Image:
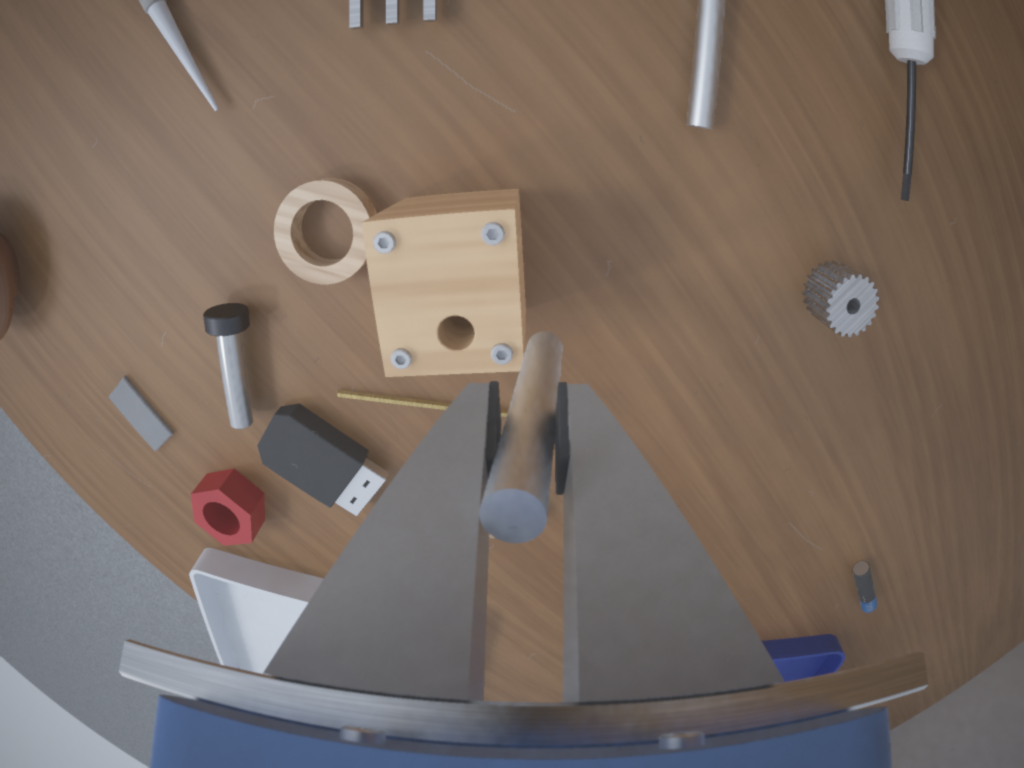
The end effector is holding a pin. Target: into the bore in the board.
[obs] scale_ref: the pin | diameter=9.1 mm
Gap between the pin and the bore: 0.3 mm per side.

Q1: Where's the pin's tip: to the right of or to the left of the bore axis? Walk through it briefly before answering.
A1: Tip at (544, 348), bore at (456, 333)
Gap along the axis ≈ 0.7 mm
Pushed straight in, it lands at (544, 347)
Its miss has a component of 89.9 px to the right
Scale that way ≈ 3.9 px/mm
Offset = 89.9 / 3.9 = 23.1 mm
=> right
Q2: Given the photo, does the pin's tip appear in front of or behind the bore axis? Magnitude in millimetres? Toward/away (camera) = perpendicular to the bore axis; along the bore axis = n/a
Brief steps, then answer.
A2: Tip at (544, 348), bore at (456, 333)
Gap along the axis ≈ 0.7 mm
Pushed straight in, it lands at (544, 347)
Its miss has a component of 1.5 px away from the viewer
Scale that way ≈ 3.61 px/mm
Offset = 1.5 / 3.61 = 0.4 mm
=> 0.4 mm behind
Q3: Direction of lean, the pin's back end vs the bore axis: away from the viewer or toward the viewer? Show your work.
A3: Tip at (544, 348)
50 mm back along its center line: (527, 439)
If it were straight, that would be at (551, 460)
The difference has a component of 16.1 px toward the viewer
At about 4.88 px/mm, that's 16.1 / 4.88 = 3.3 mm
Its back end leans asin(3.3 / 50) = 4° that way, so its tip points away from the viewer
=> toward
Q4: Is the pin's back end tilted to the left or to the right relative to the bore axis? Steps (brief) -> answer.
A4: Tip at (544, 348)
50 mm back along its center line: (527, 439)
If it were straight, that would be at (551, 460)
The difference has a component of 26.9 px to the left
At about 5.8 px/mm, that's 26.9 / 5.8 = 4.6 mm
Its back end leans asin(4.6 / 50) = 5° that way, so its tip points to the right
=> left
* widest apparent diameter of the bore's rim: 37 px
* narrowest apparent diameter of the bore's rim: 34 px
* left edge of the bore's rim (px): (437, 330)
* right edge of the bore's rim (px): (474, 335)
